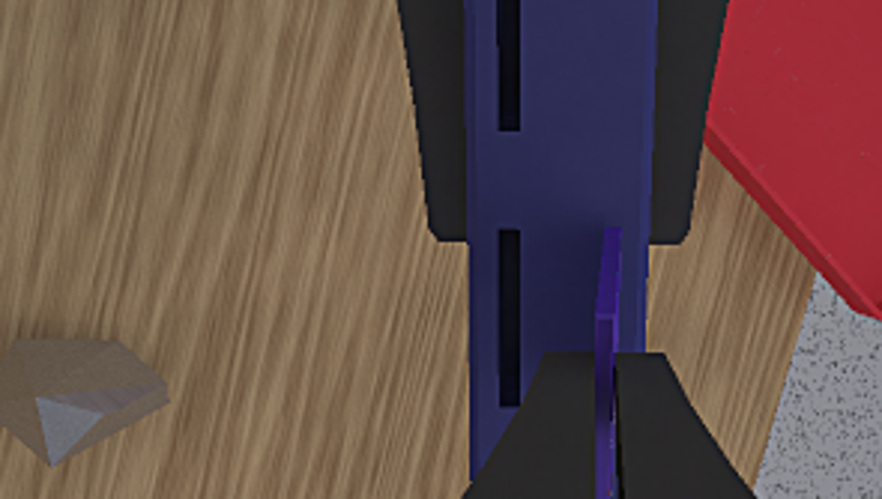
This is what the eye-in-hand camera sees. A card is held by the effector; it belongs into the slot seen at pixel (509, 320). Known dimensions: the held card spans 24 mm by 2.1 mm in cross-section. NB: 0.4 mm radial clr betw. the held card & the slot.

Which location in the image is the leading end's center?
[610, 314]
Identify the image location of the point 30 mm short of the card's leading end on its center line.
[603, 410]
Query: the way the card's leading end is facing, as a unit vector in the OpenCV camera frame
[0.05, -0.40, 0.91]
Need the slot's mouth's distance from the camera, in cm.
18.3 cm
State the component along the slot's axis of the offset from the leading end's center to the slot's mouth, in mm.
0.8 mm
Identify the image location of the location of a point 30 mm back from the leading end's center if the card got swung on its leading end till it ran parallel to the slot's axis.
[615, 397]
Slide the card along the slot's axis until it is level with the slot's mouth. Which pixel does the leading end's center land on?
[610, 312]
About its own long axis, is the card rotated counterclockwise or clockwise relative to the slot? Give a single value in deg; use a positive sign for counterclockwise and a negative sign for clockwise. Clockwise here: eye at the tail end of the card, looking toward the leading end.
0
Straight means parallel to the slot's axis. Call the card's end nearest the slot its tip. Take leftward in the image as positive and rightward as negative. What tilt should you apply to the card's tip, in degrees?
2°
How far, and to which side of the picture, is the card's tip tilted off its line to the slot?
2° to the right
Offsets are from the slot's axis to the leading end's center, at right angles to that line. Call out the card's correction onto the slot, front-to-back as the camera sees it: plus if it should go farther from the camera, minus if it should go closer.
+2.0 mm
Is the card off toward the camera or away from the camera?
toward the camera
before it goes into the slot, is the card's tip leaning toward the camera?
yes
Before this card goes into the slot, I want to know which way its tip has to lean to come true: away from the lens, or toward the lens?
Away from the lens
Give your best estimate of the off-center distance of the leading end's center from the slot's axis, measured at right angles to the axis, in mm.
13.5 mm
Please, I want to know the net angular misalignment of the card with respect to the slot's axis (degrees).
4 deg
